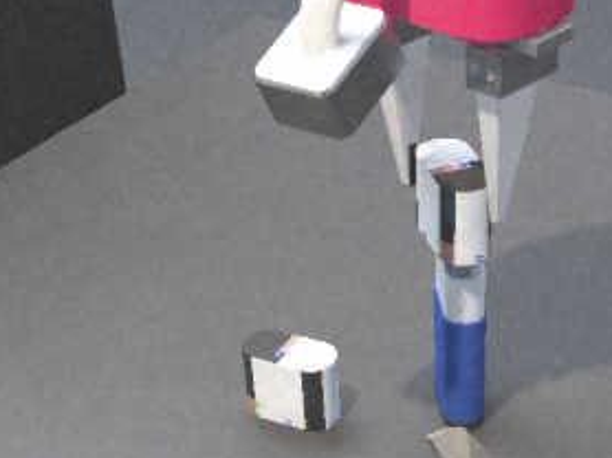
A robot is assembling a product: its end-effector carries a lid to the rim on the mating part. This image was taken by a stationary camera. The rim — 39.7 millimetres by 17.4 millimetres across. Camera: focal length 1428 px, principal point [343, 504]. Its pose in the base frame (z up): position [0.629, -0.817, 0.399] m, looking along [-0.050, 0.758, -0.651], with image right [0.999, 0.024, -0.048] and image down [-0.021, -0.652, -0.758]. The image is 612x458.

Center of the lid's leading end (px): [453, 237]
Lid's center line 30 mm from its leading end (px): [453, 173]
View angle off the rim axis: 59 degrees
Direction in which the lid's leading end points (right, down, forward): [0.04, 0.74, 0.67]
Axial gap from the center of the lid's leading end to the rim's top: 12.1 mm
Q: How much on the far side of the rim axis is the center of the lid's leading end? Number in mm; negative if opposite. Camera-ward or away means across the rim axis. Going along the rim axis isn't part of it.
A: -4.7
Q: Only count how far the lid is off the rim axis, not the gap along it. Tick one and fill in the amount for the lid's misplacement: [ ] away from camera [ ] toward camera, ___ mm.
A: Toward camera, 4.7 mm
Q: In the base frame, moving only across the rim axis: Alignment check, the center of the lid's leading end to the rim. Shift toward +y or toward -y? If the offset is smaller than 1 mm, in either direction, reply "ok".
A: +y
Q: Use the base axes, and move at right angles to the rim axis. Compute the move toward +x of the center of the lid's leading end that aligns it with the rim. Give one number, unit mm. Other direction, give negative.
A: 3.0
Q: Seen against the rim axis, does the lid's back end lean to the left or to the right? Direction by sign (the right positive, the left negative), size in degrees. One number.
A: 0
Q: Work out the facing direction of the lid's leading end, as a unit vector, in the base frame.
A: [0.00, 0.03, -1.00]
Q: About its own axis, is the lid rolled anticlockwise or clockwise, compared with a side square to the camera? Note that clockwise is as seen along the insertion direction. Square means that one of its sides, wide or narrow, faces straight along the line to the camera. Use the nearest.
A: Anticlockwise
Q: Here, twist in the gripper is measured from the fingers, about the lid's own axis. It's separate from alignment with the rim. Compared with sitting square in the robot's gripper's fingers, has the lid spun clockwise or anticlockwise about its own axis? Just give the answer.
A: Clockwise
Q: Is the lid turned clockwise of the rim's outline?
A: No.
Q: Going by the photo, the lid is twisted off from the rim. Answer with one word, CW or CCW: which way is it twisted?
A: CCW
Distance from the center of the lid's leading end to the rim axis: 5.5 mm
